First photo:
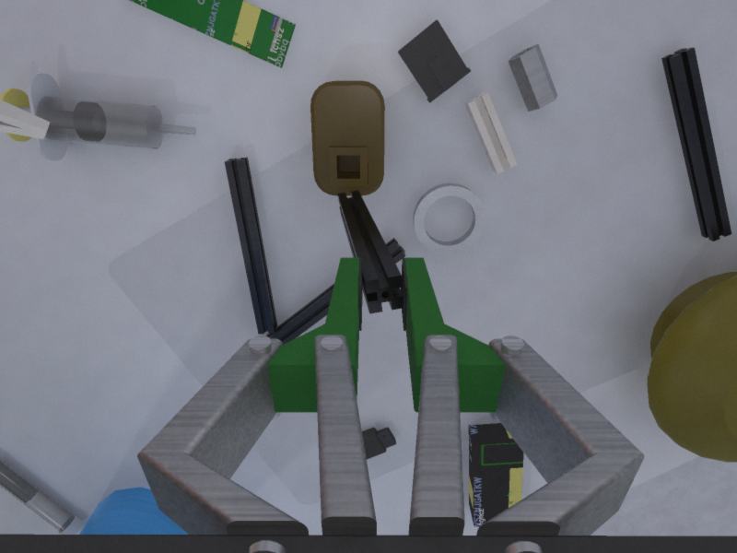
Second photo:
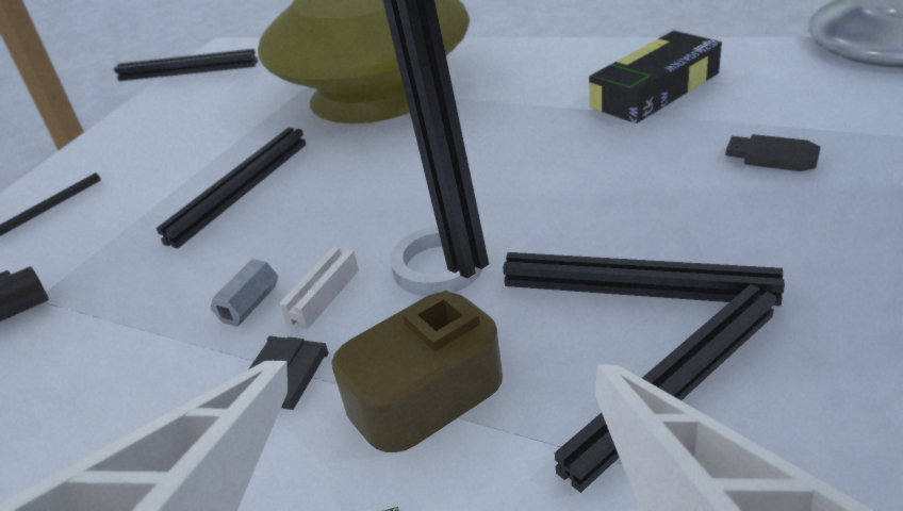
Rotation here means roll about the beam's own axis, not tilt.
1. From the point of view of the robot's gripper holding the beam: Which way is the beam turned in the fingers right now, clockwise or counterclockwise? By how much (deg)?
Counterclockwise, 7°
